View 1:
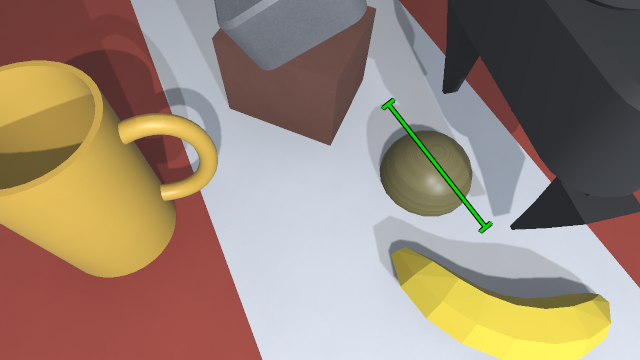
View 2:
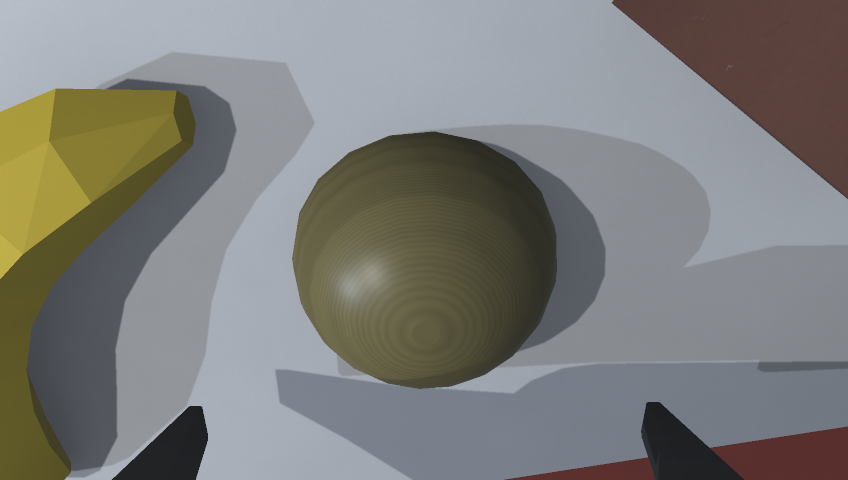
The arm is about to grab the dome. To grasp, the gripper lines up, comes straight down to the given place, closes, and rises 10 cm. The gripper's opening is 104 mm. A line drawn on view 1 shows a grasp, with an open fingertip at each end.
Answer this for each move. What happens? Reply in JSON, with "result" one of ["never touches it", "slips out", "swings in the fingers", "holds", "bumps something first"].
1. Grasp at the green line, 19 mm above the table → {"result": "slips out"}
